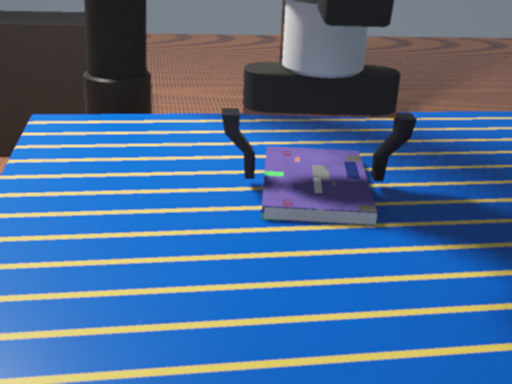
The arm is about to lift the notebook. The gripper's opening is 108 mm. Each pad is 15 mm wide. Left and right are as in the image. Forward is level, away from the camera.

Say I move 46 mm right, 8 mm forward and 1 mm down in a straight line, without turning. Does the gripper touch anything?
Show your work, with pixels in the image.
Path of the gripper's tip: (313, 176) to (362, 176)
Height above the table: 10 mm to 8 mm
After 10 mm, a finger hits the notebook at (265, 175).
Answer: Yes.
